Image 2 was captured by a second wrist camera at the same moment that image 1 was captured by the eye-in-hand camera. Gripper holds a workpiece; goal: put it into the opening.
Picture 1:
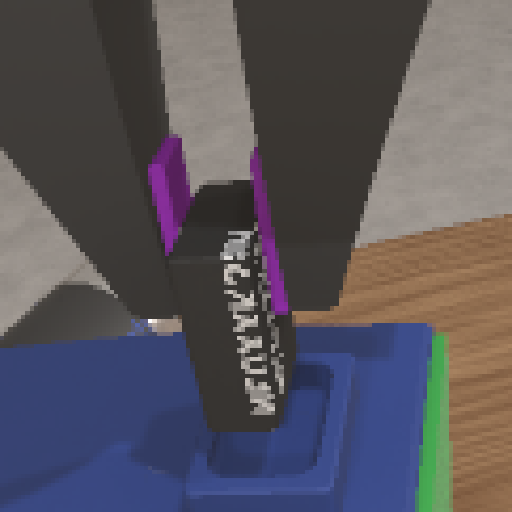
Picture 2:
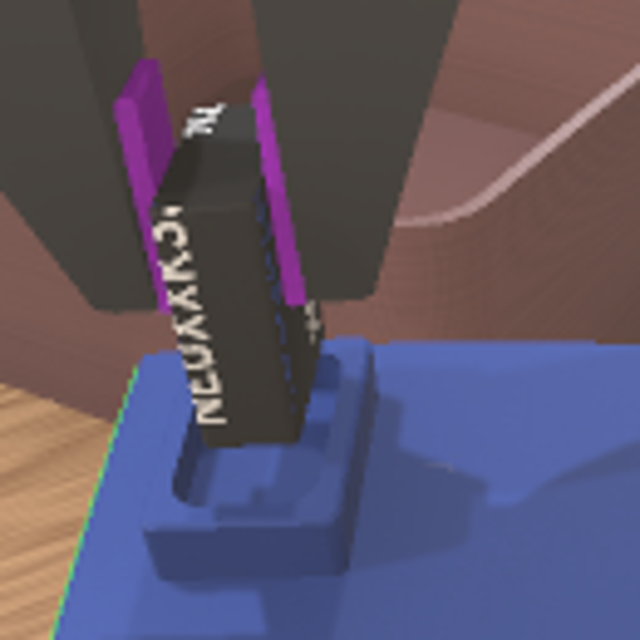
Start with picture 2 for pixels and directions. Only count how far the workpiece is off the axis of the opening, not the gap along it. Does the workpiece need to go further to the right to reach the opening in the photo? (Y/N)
N
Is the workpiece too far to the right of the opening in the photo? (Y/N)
Y
